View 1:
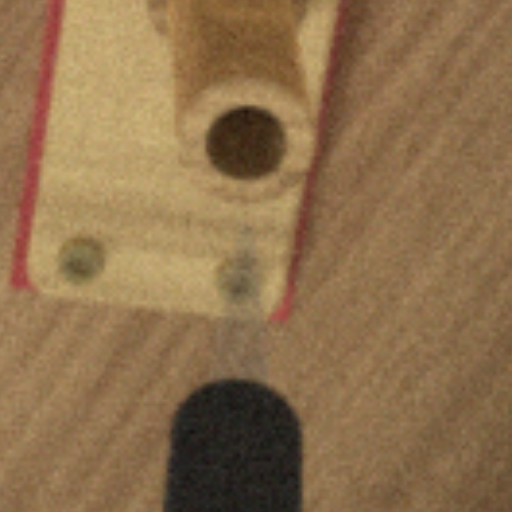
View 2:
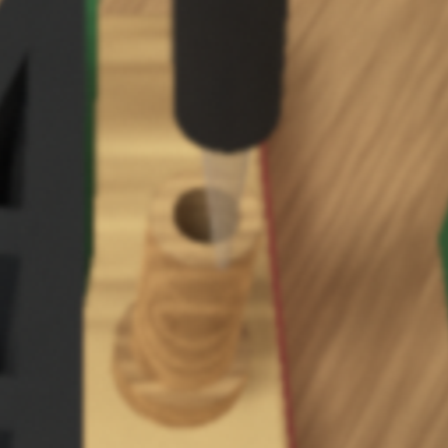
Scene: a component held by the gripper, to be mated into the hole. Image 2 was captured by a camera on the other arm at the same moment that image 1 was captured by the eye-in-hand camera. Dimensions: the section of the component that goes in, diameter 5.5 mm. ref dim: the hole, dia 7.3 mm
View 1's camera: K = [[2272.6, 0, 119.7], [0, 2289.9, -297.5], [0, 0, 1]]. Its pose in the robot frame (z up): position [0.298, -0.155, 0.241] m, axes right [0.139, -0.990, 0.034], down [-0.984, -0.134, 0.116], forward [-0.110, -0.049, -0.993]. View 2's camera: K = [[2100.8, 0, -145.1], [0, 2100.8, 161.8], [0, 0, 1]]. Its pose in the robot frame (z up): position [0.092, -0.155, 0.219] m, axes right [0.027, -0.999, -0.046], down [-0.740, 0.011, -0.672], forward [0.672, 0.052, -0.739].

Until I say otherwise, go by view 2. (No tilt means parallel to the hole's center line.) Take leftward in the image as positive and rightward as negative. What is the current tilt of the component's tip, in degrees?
-5°
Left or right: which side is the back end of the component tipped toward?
Left
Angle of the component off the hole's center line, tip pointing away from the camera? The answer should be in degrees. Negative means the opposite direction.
2
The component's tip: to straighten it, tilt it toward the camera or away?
Toward, by 2°.
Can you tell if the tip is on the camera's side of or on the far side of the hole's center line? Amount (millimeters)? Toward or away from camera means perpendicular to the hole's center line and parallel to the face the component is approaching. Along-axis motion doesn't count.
camera's side, 6.7 mm
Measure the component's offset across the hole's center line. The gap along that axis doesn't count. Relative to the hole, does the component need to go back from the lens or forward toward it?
Back from the lens, 6.7 mm.
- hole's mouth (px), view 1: (246, 143)
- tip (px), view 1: (246, 226)
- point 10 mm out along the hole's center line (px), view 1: (254, 200)
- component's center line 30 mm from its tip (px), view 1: (236, 430)
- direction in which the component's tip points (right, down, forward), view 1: [0.08, -0.29, 0.95]
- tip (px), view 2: (222, 266)
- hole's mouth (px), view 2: (206, 215)
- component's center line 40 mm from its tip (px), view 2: (228, 52)
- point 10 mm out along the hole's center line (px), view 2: (215, 166)
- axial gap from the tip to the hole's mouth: 1.7 mm
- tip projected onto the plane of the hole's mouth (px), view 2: (221, 273)
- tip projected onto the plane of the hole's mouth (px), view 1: (245, 217)
